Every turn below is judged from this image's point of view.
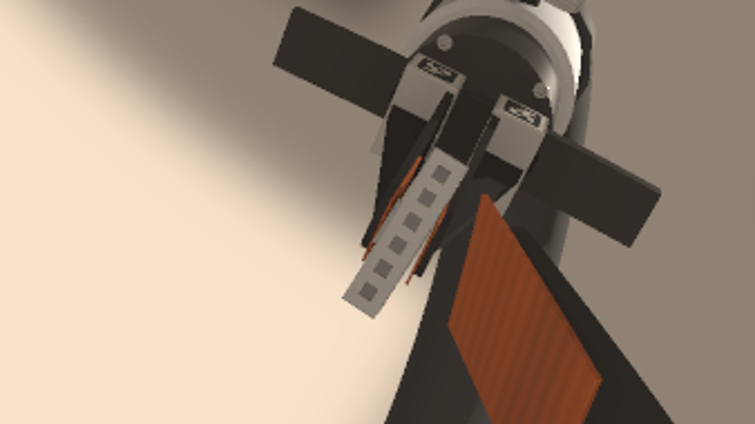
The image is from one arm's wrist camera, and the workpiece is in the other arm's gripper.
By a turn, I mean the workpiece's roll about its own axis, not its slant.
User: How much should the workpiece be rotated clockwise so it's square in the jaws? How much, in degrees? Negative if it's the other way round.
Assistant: -5

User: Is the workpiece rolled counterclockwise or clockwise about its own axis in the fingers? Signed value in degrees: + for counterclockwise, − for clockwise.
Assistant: -5

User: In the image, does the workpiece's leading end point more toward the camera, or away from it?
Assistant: toward
